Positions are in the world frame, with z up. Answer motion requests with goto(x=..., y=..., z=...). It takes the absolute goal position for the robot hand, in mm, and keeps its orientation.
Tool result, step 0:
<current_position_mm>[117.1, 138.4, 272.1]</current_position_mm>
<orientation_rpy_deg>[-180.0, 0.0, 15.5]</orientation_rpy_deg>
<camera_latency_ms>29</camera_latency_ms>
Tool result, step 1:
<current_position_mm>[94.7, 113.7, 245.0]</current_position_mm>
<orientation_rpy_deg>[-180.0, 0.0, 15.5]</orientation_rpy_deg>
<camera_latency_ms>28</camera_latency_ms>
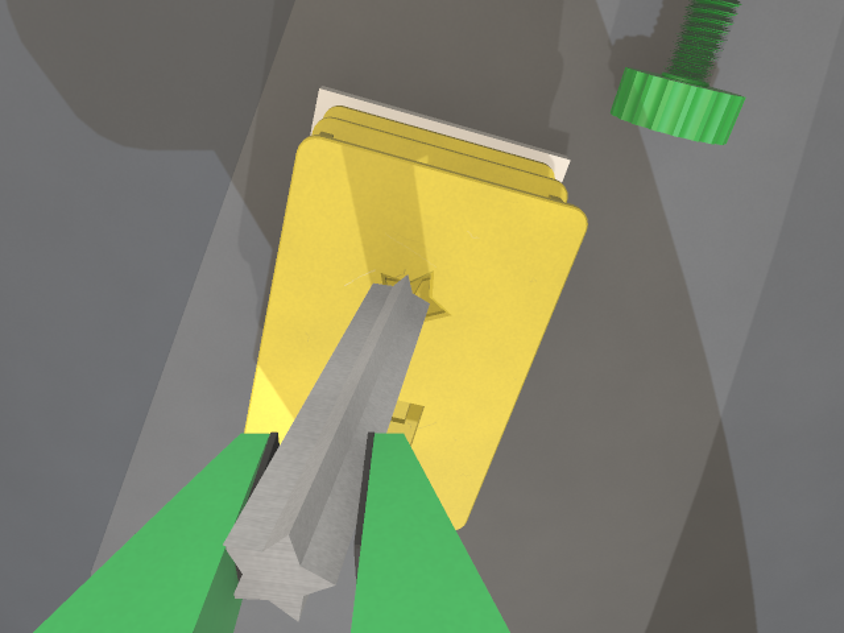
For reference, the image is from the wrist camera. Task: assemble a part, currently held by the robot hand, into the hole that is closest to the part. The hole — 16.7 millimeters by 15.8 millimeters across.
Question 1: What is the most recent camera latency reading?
28 ms
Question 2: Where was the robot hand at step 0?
[117.1, 138.4, 272.1]
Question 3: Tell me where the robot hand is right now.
[94.7, 113.7, 245.0]
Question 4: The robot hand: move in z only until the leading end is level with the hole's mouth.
goto(x=94.7, y=113.7, z=241.7)
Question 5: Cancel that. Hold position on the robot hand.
goto(x=94.7, y=113.7, z=245.0)
